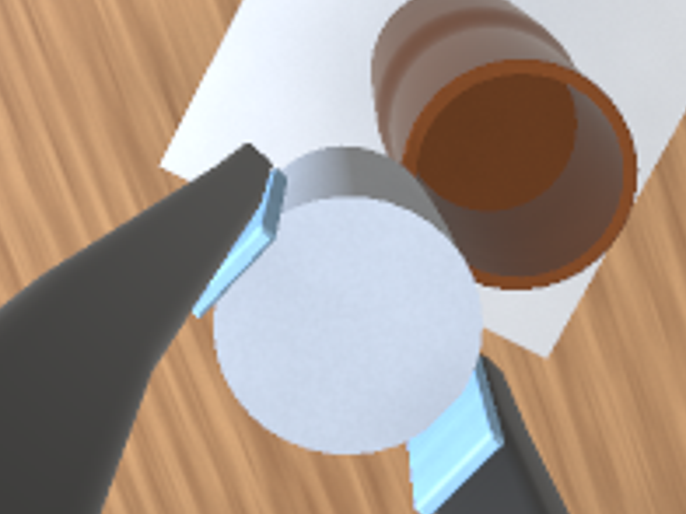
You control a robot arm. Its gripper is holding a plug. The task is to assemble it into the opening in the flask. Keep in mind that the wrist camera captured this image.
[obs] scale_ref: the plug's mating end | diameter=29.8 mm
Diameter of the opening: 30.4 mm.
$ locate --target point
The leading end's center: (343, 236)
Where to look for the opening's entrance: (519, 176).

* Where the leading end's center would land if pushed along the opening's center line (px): (343, 235)
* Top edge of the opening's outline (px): (521, 73)
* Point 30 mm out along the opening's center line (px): (552, 231)
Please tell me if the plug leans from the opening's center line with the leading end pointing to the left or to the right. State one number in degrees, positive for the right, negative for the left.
-1
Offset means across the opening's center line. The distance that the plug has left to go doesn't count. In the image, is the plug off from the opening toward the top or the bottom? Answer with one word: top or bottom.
bottom
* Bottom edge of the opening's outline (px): (517, 277)
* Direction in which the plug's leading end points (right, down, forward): [-0.02, -0.15, 0.99]
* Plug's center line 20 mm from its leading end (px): (345, 278)
